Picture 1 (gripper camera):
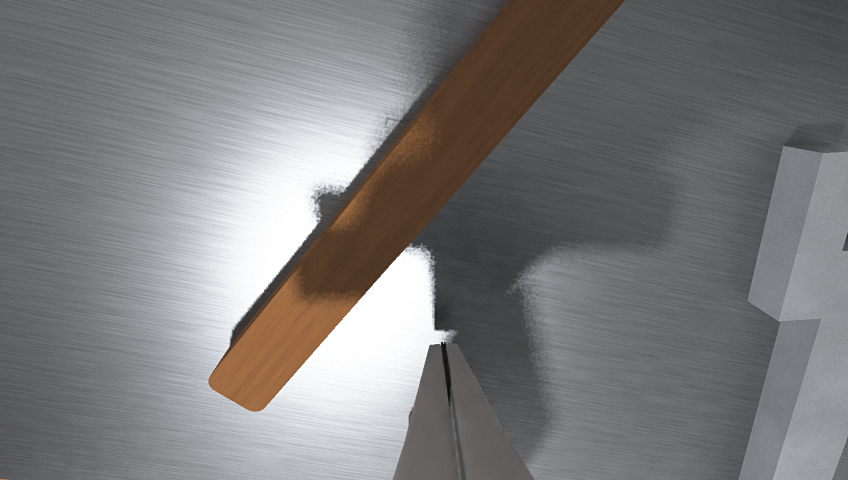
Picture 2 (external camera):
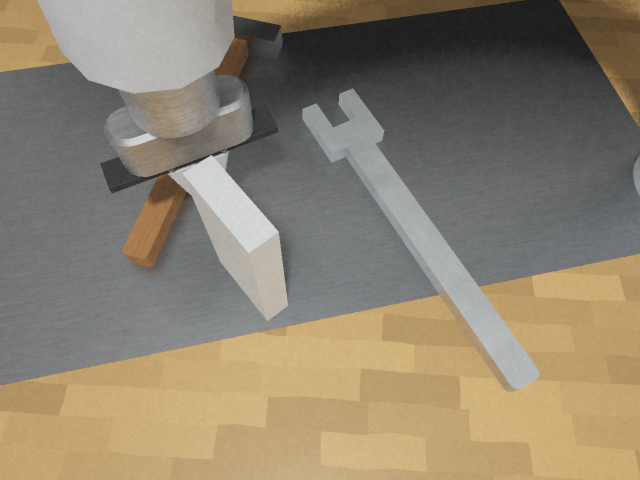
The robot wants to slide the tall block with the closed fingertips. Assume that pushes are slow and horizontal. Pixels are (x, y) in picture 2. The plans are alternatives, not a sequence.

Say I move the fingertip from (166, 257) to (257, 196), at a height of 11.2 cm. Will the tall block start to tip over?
Yes

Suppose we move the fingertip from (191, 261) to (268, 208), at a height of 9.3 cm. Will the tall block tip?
Yes.
